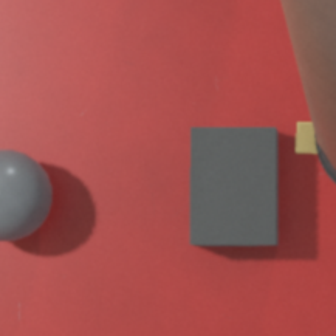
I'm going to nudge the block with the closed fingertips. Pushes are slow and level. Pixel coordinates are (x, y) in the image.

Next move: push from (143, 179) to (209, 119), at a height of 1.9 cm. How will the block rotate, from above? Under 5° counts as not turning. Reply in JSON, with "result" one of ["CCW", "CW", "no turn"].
{"result": "CW"}
